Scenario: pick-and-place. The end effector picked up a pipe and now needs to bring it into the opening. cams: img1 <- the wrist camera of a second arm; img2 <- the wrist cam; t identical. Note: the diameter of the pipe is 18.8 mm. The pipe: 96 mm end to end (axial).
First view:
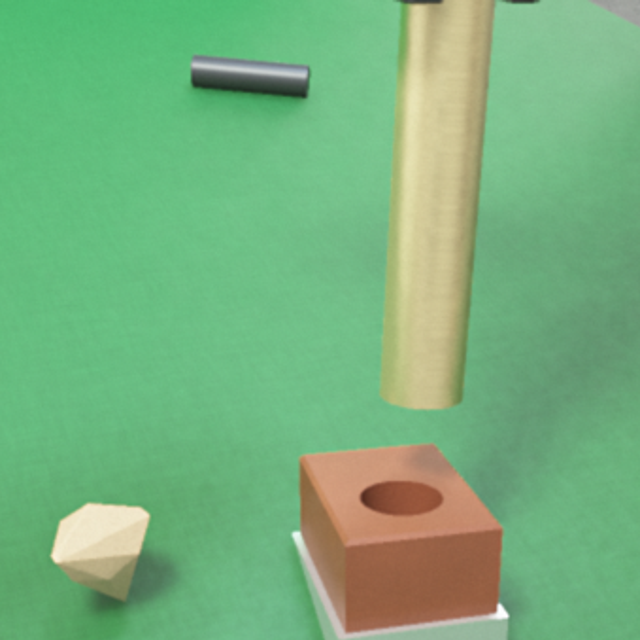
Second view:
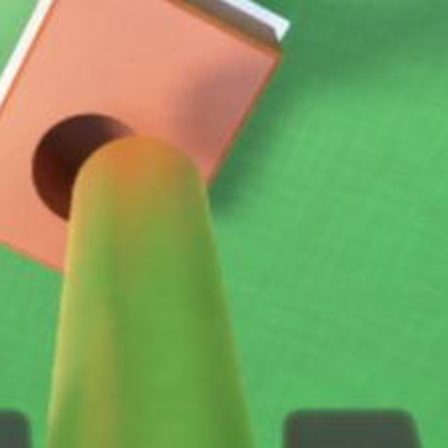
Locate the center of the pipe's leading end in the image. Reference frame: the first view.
[421, 395]

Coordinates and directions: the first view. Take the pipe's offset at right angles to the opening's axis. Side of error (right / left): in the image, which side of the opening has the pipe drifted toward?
Right

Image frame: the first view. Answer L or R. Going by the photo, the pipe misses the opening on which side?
R

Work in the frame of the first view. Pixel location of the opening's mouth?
[401, 497]

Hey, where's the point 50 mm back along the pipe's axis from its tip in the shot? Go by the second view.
[146, 361]

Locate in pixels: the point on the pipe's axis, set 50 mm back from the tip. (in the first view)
[436, 167]

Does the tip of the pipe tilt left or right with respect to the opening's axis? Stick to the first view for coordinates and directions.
Left

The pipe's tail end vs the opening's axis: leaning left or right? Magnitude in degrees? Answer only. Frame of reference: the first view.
Right, 2 deg

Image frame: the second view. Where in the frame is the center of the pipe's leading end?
[140, 199]

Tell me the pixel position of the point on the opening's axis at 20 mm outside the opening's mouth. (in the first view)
[403, 414]

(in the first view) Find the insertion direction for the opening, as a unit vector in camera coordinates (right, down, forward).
[-0.02, 0.91, 0.40]

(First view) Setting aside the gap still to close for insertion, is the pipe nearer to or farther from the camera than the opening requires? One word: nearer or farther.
farther

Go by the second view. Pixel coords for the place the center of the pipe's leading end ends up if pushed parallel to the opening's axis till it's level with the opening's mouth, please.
[144, 153]

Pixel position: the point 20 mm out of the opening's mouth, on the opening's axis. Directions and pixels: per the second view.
[81, 214]

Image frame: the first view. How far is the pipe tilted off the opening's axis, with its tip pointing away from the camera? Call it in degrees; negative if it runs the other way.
-2

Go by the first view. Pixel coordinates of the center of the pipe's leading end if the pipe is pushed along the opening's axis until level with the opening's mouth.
[418, 483]

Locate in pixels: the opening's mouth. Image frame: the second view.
[91, 171]
